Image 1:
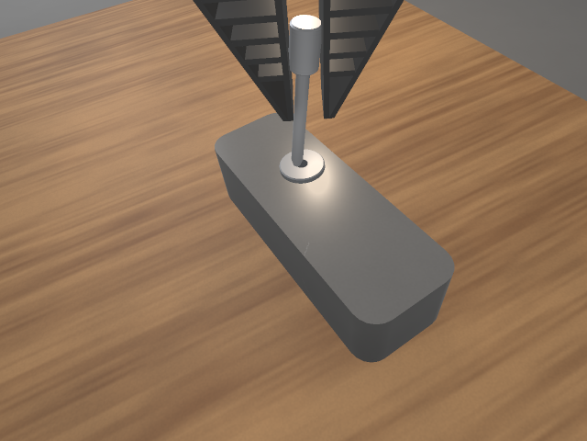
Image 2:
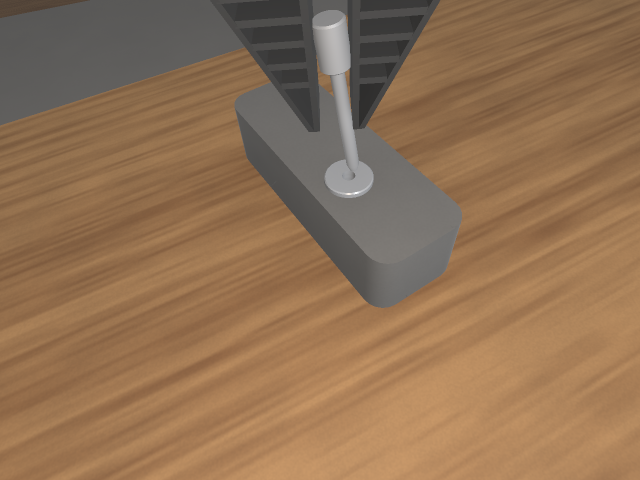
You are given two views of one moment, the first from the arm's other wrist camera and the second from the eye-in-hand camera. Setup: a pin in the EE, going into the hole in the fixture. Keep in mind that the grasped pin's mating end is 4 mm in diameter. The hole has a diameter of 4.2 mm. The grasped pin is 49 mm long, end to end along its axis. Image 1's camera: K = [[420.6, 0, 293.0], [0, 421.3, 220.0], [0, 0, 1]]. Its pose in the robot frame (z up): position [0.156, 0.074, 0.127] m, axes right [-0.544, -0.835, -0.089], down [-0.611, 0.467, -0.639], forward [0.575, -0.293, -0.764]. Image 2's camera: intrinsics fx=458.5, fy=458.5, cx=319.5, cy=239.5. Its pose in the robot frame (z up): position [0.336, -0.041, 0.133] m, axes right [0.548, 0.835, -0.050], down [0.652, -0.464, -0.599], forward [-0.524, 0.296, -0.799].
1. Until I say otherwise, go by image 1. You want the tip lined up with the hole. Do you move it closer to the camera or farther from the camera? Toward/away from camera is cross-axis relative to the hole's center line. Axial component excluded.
farther
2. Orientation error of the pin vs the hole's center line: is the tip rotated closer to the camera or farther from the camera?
farther
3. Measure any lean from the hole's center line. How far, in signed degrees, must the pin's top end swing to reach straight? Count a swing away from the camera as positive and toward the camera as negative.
+2°
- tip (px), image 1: (296, 164)
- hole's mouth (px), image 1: (301, 163)
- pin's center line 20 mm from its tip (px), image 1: (300, 116)
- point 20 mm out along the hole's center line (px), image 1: (297, 116)
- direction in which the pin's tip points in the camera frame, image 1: [-0.04, 0.63, 0.78]
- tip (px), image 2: (353, 168)
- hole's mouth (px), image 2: (348, 175)
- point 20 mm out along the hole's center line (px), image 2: (348, 125)
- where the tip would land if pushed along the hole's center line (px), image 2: (353, 171)
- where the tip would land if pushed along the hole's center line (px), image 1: (297, 167)
